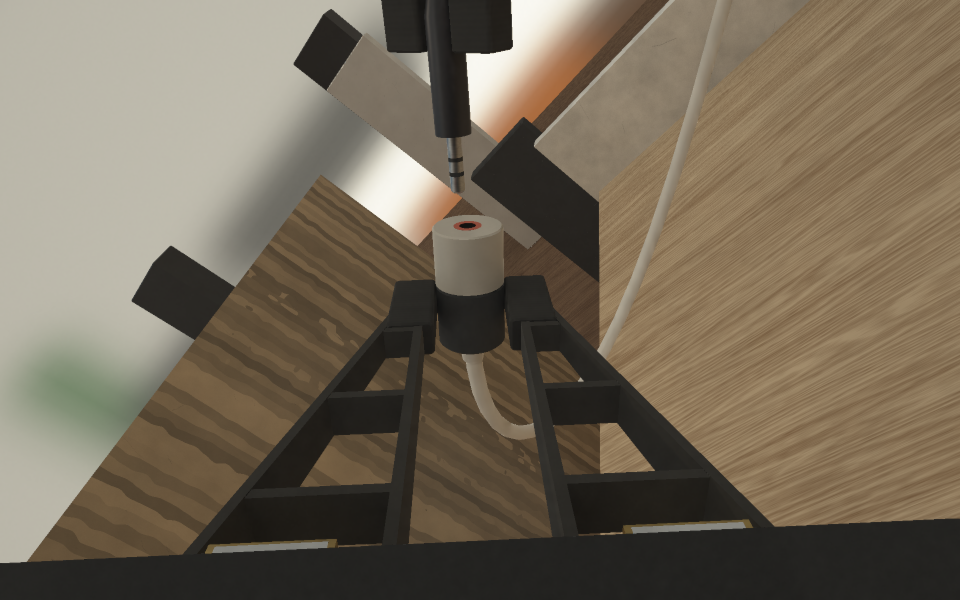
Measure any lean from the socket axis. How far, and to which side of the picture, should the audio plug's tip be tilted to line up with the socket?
1.9° to the left
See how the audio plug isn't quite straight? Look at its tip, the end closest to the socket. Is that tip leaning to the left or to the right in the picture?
Right
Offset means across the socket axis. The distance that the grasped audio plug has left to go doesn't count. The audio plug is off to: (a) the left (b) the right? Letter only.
a
